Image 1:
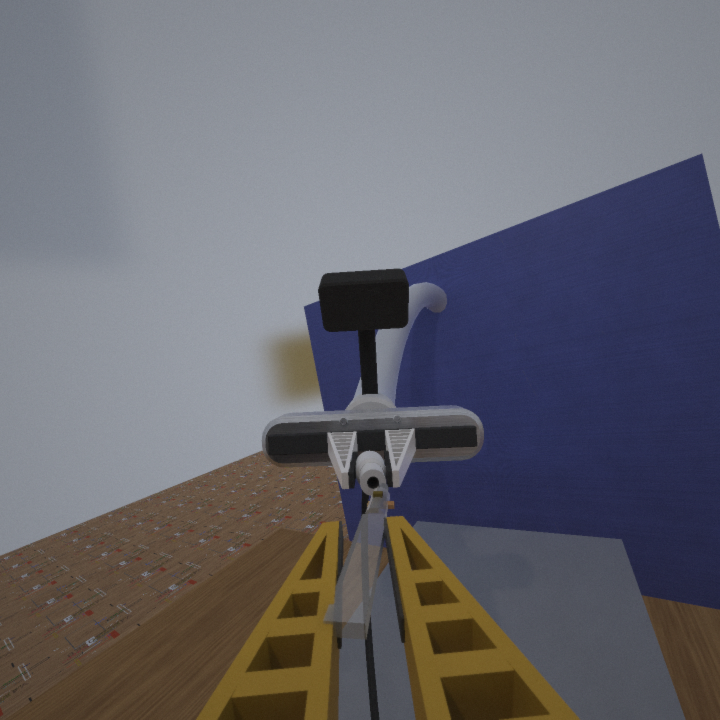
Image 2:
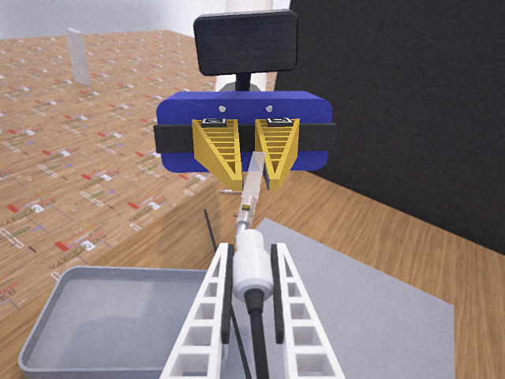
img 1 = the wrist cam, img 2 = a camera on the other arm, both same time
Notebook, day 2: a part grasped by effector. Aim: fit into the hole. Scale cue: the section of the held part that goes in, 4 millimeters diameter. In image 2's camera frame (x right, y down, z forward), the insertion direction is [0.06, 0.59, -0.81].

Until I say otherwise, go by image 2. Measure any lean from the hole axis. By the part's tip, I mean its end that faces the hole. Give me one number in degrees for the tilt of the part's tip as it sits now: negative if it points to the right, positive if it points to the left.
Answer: +11°

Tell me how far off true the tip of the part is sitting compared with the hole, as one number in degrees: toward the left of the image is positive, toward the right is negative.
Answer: 11°
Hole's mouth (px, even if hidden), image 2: (249, 239)

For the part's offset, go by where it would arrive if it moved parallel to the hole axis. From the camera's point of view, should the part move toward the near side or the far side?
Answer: Toward the near side.
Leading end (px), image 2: (239, 241)
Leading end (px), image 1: (383, 488)
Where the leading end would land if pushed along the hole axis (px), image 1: (382, 487)
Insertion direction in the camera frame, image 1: [-0.02, 0.04, 1.00]
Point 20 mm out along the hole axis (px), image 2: (247, 205)

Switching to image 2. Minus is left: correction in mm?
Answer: 3.7 mm

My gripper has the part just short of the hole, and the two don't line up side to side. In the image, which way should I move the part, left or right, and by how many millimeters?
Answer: Right, 3.7 mm
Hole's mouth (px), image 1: (373, 482)
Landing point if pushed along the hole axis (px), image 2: (239, 243)

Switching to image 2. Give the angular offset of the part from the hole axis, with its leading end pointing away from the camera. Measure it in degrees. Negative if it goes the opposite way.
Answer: 0

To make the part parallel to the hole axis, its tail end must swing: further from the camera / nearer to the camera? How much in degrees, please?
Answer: 0 deg
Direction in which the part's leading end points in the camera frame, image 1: [0.17, 0.04, 0.98]
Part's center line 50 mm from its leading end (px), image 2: (256, 169)
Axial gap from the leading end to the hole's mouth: 0.0011 m

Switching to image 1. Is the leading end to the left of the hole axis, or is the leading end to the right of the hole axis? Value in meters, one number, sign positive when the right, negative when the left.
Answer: 0.0033

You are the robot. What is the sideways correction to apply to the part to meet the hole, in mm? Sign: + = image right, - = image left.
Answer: -3.3 mm
